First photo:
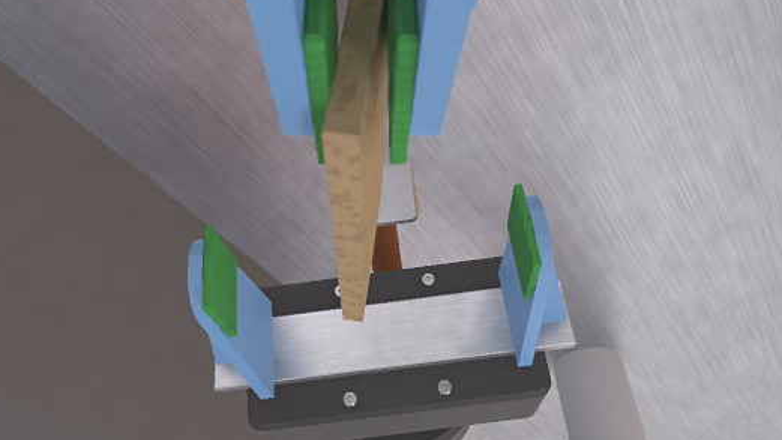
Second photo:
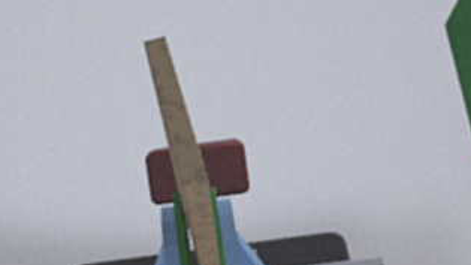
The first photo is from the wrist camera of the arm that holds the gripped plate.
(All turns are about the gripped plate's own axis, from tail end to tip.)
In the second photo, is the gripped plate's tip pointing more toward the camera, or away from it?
Toward

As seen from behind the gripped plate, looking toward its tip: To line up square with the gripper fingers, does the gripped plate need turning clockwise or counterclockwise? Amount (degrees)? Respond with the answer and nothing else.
Counterclockwise, 8 degrees
